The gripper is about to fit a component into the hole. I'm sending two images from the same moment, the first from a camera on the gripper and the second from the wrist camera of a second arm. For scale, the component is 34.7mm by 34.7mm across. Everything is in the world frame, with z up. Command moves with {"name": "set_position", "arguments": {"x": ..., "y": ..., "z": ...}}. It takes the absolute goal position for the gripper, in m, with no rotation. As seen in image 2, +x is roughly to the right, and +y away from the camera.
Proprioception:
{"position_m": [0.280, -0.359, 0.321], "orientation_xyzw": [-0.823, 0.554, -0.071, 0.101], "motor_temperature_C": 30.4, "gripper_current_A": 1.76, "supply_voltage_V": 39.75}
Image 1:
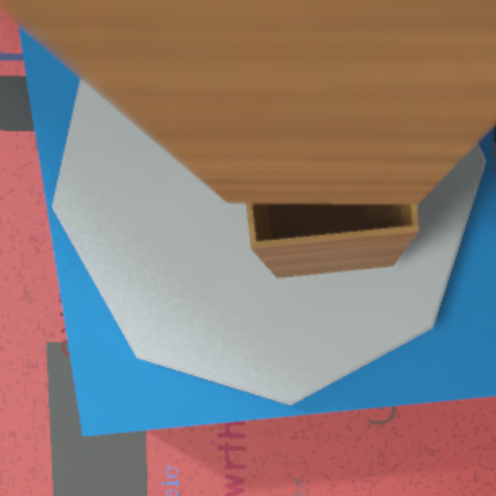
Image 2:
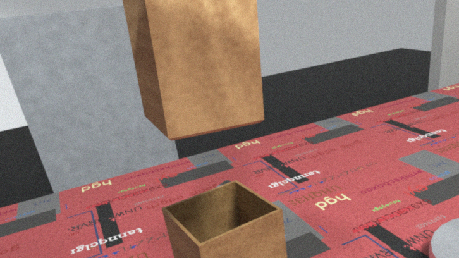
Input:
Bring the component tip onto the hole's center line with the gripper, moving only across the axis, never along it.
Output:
{"name": "set_position", "arguments": {"x": 0.281, "y": -0.358, "z": 0.321}}
